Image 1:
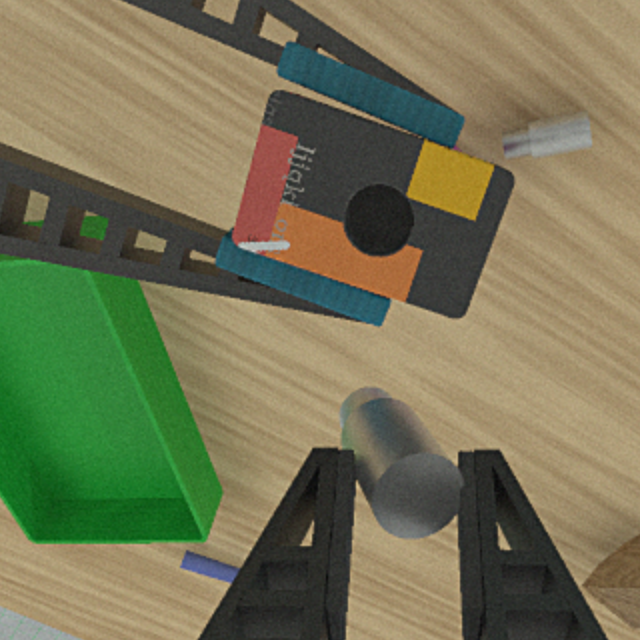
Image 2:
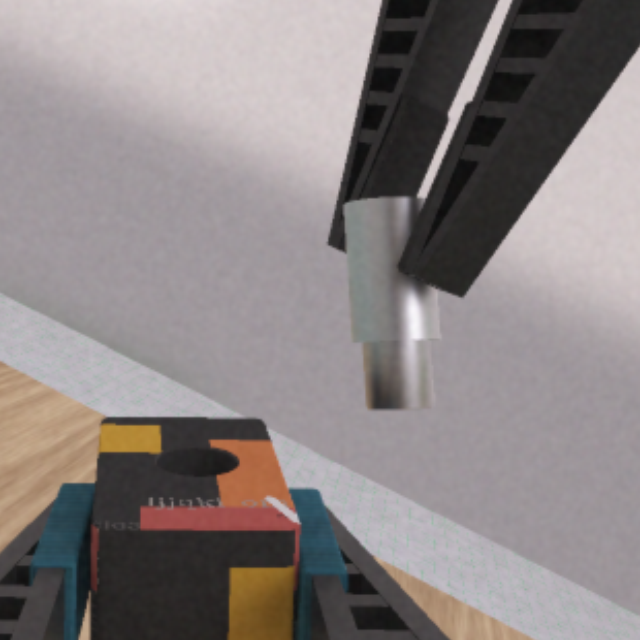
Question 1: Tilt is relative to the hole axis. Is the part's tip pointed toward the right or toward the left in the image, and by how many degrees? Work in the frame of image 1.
Toward the left, 16°
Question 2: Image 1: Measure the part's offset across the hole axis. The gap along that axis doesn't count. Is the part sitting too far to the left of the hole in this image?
Yes
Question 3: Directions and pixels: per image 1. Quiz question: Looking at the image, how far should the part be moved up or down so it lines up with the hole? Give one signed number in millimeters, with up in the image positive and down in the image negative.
+30.3 mm
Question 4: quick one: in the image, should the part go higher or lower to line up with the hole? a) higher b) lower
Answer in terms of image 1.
a
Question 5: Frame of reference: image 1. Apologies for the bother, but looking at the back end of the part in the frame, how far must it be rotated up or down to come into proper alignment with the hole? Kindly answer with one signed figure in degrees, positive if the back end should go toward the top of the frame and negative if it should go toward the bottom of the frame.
+3°
